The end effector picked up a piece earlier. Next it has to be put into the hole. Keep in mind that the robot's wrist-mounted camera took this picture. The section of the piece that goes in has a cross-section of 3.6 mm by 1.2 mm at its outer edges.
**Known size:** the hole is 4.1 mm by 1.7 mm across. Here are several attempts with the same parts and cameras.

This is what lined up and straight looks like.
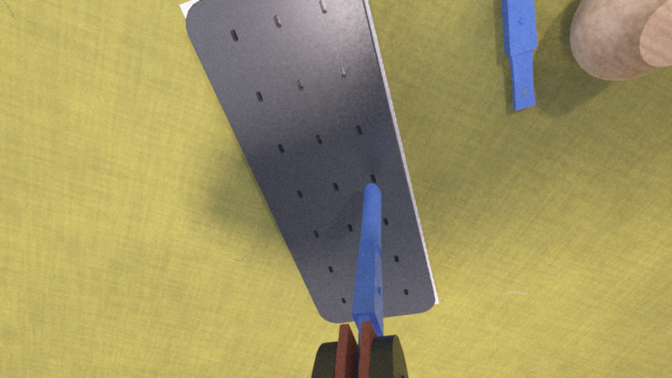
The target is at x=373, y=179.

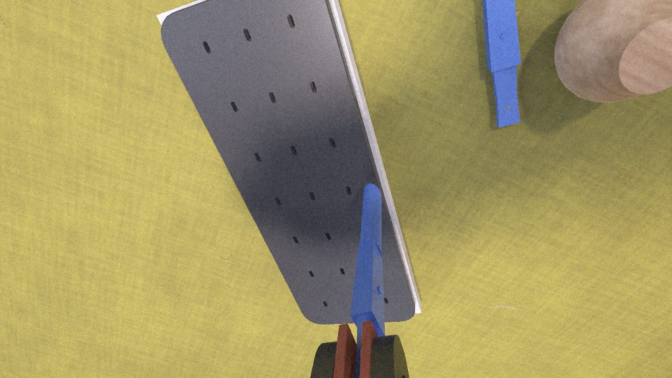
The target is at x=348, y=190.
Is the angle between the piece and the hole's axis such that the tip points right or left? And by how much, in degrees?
5° left
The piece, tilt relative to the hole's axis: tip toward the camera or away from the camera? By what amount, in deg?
3° away
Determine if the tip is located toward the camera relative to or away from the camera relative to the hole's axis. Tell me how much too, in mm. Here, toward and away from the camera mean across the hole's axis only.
5 mm toward
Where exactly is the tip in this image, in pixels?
x=372, y=185

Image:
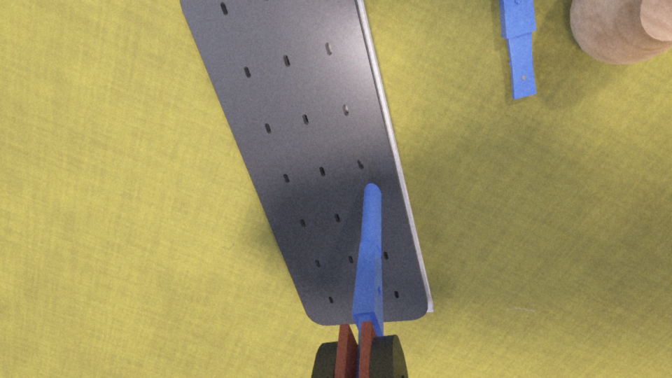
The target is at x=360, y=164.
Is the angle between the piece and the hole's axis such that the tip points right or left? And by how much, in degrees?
7° left
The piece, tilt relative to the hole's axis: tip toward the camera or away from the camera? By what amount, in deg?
3° toward
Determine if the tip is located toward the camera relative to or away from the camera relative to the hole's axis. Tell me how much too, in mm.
6 mm away
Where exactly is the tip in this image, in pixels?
x=373, y=185

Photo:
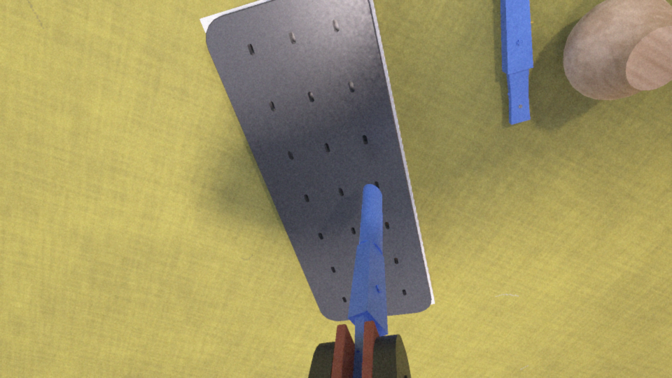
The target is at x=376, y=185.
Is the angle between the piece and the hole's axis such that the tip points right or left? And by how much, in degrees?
0°
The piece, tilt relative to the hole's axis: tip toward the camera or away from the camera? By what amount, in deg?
0°
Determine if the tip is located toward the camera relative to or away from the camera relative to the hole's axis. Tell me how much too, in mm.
7 mm toward
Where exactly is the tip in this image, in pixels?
x=373, y=185

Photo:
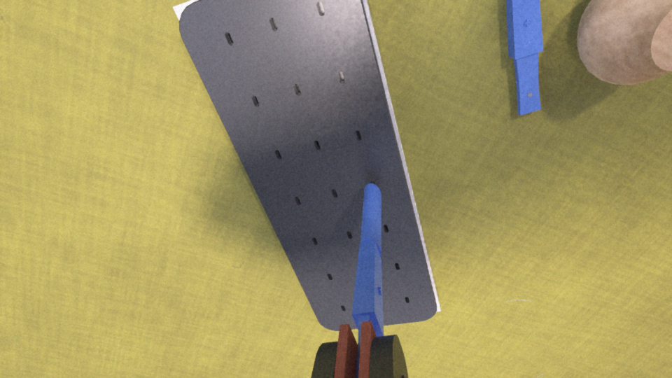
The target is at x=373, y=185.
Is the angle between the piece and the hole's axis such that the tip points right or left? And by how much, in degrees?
0°
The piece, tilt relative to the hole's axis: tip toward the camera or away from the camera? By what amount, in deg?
0°
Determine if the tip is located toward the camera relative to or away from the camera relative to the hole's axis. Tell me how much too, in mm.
0 mm
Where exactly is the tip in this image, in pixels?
x=373, y=185

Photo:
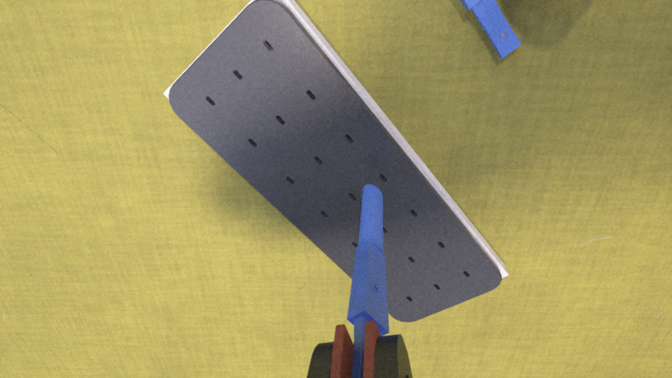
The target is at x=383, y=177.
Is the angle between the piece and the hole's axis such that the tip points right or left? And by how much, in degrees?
1° left
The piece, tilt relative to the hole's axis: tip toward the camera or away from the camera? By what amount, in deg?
2° away
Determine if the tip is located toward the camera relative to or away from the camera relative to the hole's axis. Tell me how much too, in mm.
0 mm
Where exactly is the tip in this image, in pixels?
x=373, y=185

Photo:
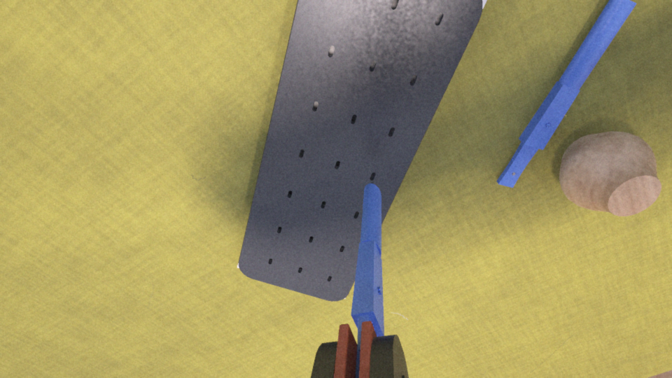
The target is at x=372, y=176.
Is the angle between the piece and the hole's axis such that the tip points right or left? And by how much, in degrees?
0°
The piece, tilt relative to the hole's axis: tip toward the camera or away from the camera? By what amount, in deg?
0°
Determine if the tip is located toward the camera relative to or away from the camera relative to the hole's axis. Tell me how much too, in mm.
4 mm toward
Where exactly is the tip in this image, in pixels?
x=373, y=185

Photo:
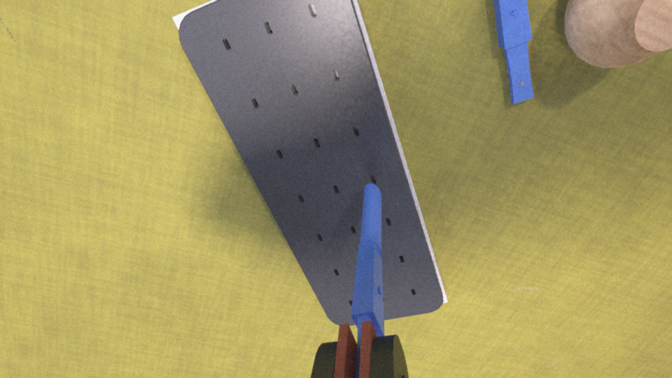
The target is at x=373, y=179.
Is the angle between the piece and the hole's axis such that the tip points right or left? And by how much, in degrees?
0°
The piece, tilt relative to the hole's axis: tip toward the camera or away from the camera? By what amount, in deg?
0°
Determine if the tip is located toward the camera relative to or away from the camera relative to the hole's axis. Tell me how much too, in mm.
0 mm
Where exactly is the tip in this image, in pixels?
x=373, y=185
